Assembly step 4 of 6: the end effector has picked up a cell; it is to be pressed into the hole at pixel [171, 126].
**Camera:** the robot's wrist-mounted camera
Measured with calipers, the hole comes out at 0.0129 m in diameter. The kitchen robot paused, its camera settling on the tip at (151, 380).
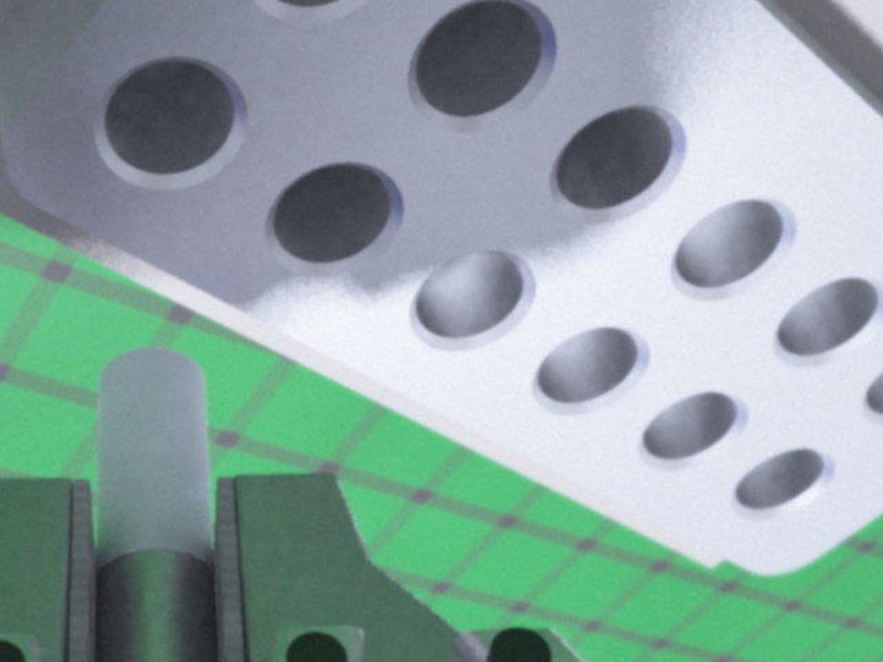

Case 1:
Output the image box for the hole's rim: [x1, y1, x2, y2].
[105, 67, 236, 180]
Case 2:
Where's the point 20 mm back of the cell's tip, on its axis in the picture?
(154, 547)
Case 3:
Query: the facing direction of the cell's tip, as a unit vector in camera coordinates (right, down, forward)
[-0.05, -0.79, 0.62]
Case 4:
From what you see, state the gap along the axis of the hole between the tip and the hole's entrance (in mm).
16.6
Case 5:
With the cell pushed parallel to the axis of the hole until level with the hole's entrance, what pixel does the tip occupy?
(130, 274)
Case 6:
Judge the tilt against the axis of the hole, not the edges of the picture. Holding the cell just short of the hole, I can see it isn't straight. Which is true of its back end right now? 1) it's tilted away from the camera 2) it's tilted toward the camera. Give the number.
1
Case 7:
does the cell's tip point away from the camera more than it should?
no
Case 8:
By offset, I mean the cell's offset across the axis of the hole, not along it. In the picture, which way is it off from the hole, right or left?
left
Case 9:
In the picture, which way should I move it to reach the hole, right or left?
right
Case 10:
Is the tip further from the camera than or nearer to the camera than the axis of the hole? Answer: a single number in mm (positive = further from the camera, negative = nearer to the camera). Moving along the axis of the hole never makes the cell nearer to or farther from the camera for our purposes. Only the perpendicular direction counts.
17.0
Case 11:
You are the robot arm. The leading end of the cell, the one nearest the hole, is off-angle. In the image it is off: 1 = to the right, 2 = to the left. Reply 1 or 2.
1
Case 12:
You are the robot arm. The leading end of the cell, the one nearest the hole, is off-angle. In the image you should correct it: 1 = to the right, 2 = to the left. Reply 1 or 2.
2
